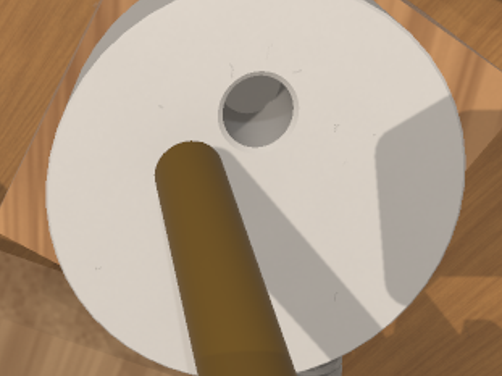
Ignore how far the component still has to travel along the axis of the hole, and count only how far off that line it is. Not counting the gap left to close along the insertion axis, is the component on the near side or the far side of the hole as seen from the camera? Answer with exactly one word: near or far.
far
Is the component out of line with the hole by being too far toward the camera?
No
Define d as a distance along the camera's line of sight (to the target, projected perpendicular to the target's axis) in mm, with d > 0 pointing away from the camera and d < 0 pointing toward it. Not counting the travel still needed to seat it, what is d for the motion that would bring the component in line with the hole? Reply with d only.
-4
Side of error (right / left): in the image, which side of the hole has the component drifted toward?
Left
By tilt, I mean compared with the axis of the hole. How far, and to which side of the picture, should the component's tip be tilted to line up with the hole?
5.9° to the right
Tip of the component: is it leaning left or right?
Left.
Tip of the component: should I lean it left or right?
Right.
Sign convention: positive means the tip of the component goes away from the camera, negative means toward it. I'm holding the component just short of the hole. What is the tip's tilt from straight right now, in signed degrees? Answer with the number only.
-10.2
